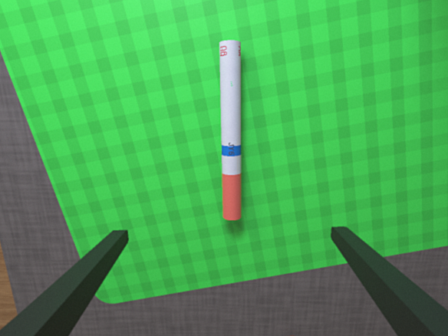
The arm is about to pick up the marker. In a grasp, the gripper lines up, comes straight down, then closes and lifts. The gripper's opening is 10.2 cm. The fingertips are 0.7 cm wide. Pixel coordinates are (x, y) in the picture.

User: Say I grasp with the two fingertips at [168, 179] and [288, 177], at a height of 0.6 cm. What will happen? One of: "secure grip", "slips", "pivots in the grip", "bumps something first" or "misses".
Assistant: secure grip
